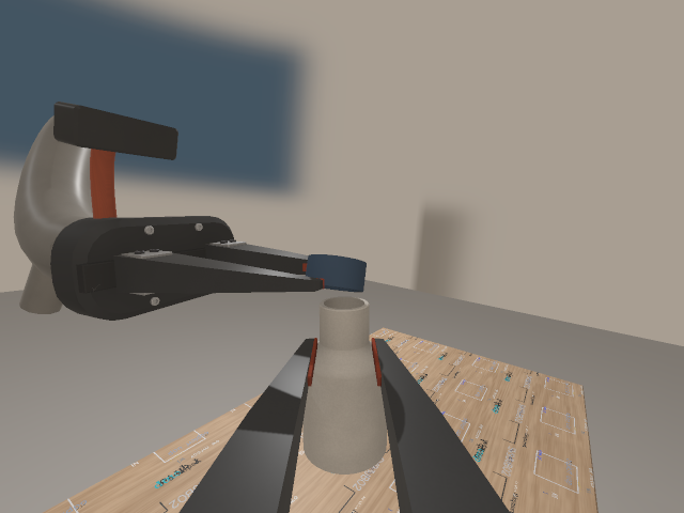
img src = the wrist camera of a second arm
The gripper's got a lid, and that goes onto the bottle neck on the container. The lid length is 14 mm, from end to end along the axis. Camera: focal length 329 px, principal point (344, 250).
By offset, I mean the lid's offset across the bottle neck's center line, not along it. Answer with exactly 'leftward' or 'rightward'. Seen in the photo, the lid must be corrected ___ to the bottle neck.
rightward
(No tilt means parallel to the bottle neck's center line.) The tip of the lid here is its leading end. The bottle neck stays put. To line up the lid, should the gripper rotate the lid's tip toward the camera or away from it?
Rotate the tip 17° away from the camera.
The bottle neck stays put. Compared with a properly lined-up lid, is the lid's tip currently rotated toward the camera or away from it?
The tip is rotated 17° toward the camera.
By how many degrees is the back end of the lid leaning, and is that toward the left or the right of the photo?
8°, toward the right.
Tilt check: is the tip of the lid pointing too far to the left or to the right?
left
